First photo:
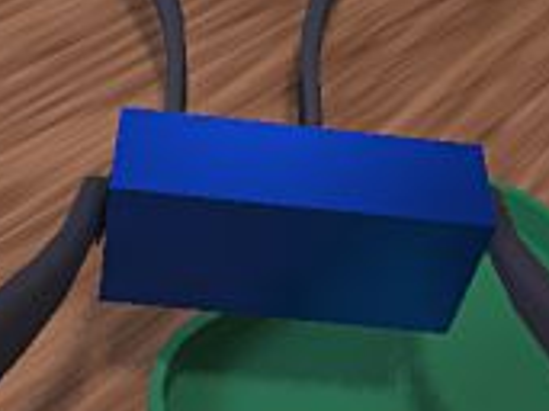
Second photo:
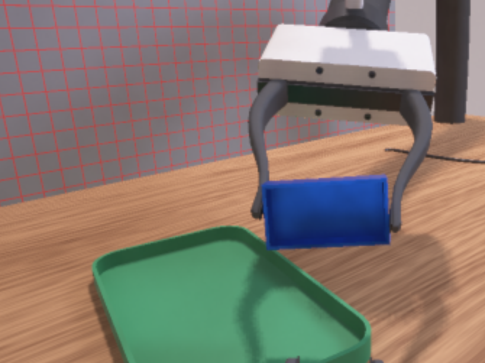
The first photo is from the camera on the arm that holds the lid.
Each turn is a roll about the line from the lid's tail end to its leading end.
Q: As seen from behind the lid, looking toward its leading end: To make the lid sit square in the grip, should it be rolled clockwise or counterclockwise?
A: counterclockwise
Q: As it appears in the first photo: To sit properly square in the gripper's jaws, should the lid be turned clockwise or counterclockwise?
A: counterclockwise
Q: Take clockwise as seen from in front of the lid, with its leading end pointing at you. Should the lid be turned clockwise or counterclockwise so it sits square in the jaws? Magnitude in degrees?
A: clockwise, 9 deg
